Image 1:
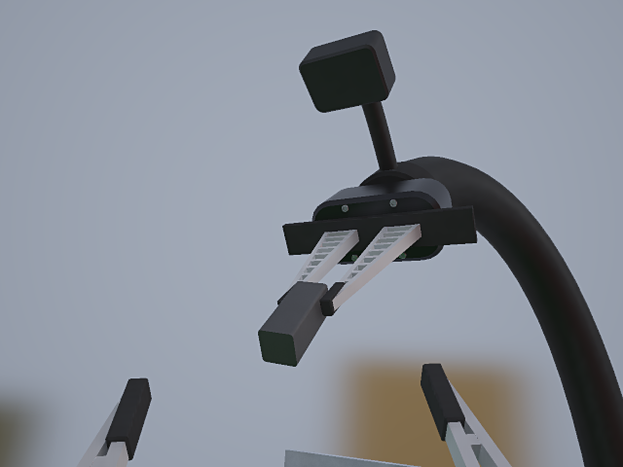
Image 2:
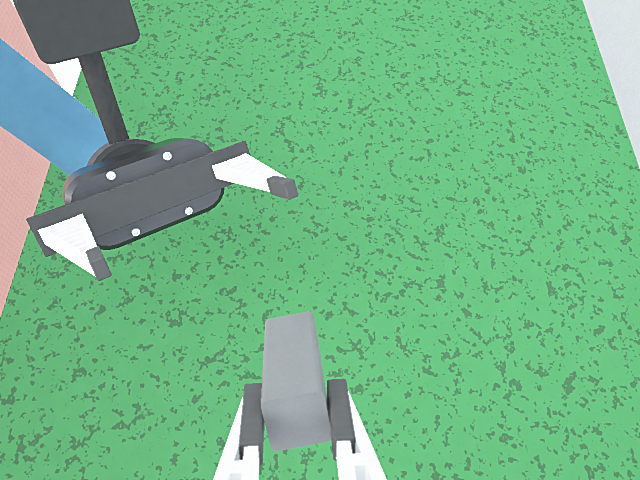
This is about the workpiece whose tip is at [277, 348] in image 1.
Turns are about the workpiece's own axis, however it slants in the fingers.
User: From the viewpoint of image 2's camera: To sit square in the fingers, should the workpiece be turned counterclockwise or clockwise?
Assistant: Clockwise

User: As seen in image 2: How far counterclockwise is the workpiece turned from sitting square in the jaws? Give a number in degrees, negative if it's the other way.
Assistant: 8
